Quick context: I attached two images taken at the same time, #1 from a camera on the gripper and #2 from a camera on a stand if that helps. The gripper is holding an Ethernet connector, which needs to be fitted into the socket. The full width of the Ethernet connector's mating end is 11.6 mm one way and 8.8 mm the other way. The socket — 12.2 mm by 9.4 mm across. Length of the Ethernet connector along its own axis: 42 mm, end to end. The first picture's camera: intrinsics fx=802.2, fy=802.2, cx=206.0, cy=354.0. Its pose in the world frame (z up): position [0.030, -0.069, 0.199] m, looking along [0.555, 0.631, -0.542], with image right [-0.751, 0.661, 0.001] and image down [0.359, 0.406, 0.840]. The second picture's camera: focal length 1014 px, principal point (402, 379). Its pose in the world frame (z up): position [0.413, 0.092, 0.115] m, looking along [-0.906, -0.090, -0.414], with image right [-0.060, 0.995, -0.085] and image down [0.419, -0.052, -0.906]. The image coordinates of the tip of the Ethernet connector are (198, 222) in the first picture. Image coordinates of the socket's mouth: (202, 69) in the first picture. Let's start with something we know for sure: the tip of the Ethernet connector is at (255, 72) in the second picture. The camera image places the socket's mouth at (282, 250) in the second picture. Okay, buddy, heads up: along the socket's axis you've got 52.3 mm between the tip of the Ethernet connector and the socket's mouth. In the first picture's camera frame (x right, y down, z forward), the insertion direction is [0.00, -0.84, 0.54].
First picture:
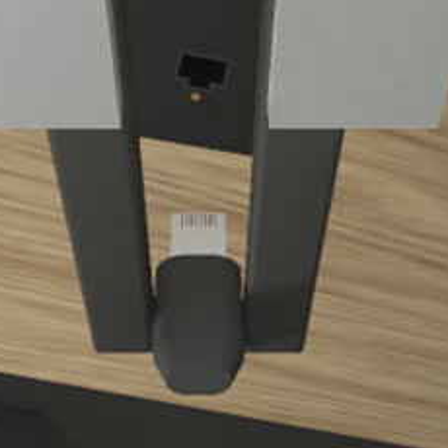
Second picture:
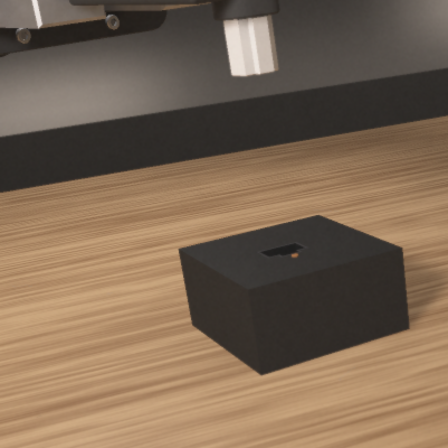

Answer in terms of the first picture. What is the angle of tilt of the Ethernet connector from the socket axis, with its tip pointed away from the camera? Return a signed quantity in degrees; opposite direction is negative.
+1

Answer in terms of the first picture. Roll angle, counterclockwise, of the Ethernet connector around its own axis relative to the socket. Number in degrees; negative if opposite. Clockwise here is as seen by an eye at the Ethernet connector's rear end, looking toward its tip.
+13

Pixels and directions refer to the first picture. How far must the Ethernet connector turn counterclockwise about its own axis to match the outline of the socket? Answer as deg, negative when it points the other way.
-13

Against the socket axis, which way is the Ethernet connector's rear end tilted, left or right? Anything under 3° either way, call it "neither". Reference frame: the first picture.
neither

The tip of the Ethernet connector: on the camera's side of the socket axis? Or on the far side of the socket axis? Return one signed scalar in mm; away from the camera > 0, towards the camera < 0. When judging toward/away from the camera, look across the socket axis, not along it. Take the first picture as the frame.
0
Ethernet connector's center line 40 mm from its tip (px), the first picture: (198, 375)
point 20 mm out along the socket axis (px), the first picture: (202, 122)
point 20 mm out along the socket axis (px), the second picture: (273, 185)
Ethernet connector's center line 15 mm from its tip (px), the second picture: (247, 16)
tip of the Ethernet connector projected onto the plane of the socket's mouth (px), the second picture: (280, 250)
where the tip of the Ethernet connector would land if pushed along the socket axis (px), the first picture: (199, 69)

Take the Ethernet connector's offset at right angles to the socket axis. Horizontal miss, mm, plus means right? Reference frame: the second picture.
-1 mm

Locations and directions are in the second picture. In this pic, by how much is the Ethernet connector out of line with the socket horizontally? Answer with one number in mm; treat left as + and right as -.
+1 mm
